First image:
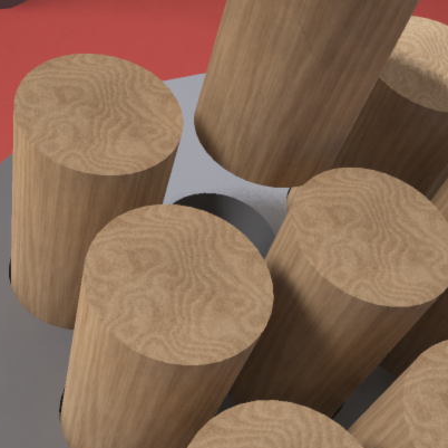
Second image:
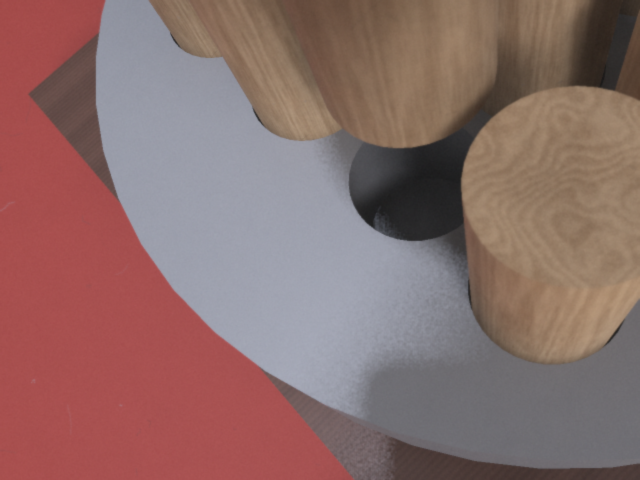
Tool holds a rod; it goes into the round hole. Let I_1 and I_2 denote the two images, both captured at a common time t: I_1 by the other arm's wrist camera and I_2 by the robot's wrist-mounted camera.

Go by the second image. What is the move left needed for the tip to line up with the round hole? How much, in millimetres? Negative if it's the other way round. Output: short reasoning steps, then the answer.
Tip at (406, 69), round hole at (416, 176)
Gap along the axis ≈ 39.1 mm
Pushed straight in, it lands at (426, 172)
Its miss has a component of 10.1 px right
Scale that way ≈ 4.59 px/mm
Offset = 10.1 / 4.59 = 2.2 mm
Answer: 2.2

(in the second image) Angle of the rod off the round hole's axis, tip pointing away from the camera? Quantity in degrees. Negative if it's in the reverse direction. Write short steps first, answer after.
Tip at (406, 69)
10 mm back along its center line: (399, 32)
If it were straight, that would be at (399, 32)
The difference has a component of 0.0 px farther from the camera
At about 5.26 px/mm, that's 0.0 / 5.26 = 0.0 mm
Its back end leans asin(0.0 / 10) = 0° that way
Answer: 0

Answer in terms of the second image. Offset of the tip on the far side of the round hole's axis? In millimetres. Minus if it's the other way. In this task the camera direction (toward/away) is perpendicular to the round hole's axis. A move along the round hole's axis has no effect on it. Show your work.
The second image: tip at (406, 69), round hole at (416, 176)
The first image: tip at (265, 131), round hole at (218, 240)
Let g be the gap along the axis, d the offset away from the second image's camera, and s the offset to the right in the second image
s ≈ 2.2 mm
In the second image it looks 17.8 mm out along the axis: 0.45 g + 0.9 d - 0.01 s = 17.8
In the first image it looks 23.7 mm out along the axis: 0.65 g + 0.1 d - 0.76 s = 23.7
Solving: g = 39.0 mm, d = 0.3 mm
Answer: 0.3
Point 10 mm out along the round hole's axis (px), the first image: (228, 215)
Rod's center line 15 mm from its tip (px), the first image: (289, 71)
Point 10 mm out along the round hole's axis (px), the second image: (411, 155)
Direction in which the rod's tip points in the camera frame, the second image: [0.23, 0.35, 0.91]
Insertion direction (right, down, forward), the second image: [0.23, 0.35, 0.91]
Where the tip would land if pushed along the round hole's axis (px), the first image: (218, 248)

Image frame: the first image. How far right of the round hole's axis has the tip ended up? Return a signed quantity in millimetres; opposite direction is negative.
0.7

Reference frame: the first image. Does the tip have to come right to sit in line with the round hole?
No
